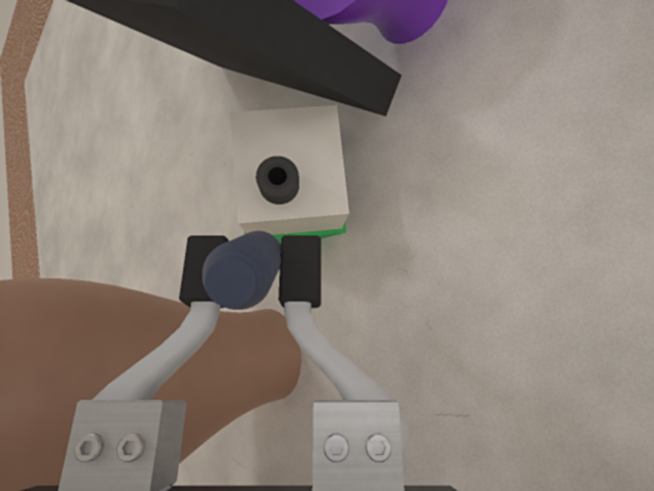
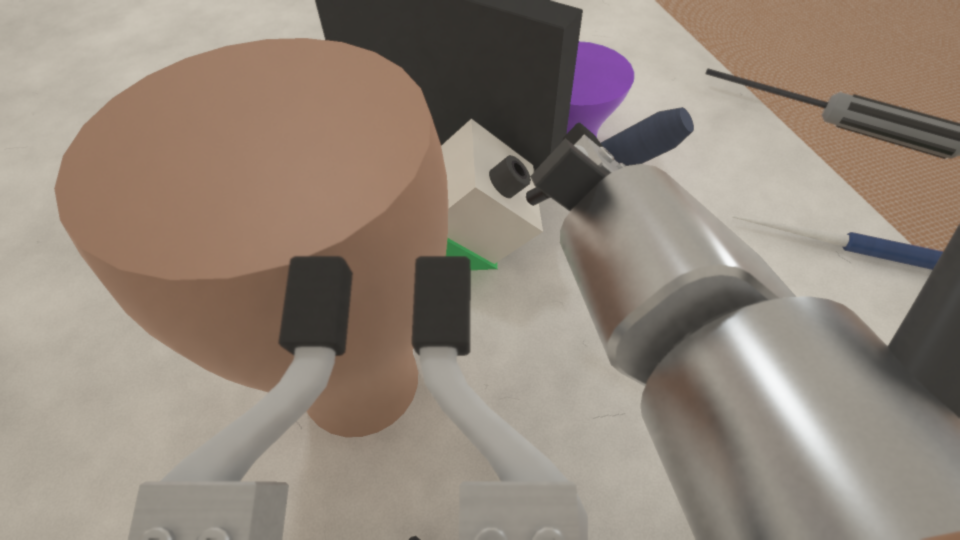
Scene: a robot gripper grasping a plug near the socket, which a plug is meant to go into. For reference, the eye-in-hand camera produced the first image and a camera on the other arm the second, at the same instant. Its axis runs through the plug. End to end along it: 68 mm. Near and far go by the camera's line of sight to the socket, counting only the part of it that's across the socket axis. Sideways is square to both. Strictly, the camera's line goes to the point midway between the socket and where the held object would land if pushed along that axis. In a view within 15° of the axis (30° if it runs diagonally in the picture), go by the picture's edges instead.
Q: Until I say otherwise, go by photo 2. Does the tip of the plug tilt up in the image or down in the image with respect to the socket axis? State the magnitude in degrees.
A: Up, 7 deg

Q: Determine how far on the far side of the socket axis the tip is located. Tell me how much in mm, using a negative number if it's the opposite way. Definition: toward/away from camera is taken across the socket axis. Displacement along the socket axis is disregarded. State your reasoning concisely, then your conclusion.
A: Photo 2: tip at (529, 199), socket at (519, 169)
Photo 1: tip at (269, 244), socket at (277, 176)
Let g be the gap along the axis, d the offset away from photo 2's camera, and s the offset downward in photo 2
s ≈ 12.5 mm
In photo 2 it looks -3.7 mm out along the axis: 0.91 g + 0.41 d - 0.01 s = -3.7
In photo 1 it looks -7.4 mm across the axis (right is positive): 0.7 d + 0.71 s = -7.4
Solving: g = 6.5 mm, d = -23.2 mm
Final answer: -23.2

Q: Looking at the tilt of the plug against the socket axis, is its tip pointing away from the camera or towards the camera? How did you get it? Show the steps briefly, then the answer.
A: If it were straight, the plug would be seen about 65° from end-on
It's seen about 53° from end-on
Its rear end leans 65 - 53 = 12° towards the camera, so its tip points away from the camera
Final answer: Away
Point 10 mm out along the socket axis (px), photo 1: (275, 166)
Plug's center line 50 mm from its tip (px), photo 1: (246, 266)
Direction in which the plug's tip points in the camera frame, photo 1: [-0.05, -0.10, 0.99]
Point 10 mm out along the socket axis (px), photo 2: (536, 156)
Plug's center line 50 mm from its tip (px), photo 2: (637, 144)
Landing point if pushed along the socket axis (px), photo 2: (517, 207)
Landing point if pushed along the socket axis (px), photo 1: (271, 247)
